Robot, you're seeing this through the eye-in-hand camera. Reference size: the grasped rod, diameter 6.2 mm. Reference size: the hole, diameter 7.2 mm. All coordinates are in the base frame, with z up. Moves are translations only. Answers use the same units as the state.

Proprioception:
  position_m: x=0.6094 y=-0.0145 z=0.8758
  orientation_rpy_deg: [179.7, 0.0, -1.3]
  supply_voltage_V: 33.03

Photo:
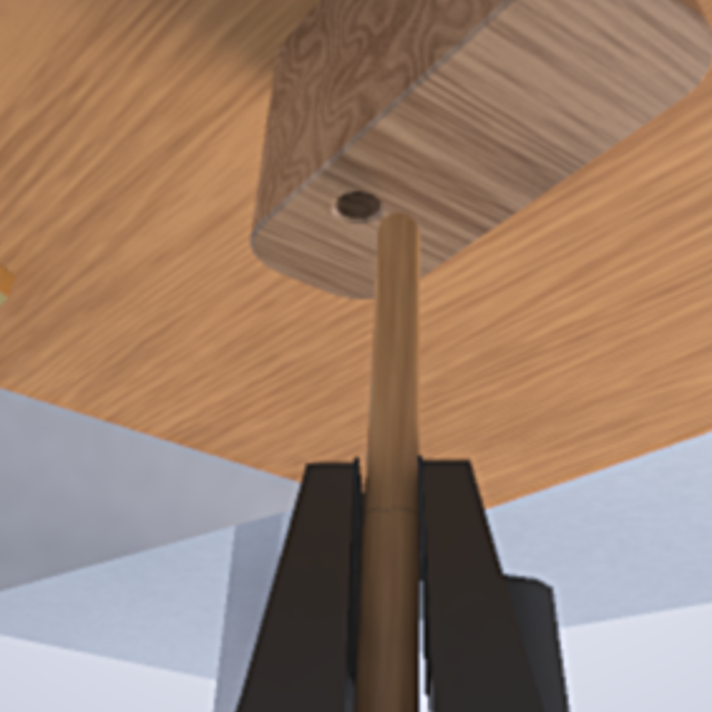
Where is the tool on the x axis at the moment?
0.6094
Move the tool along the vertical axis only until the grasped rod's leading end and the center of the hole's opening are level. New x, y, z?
x=0.6094 y=-0.0145 z=0.8725
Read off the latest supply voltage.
33.03 V
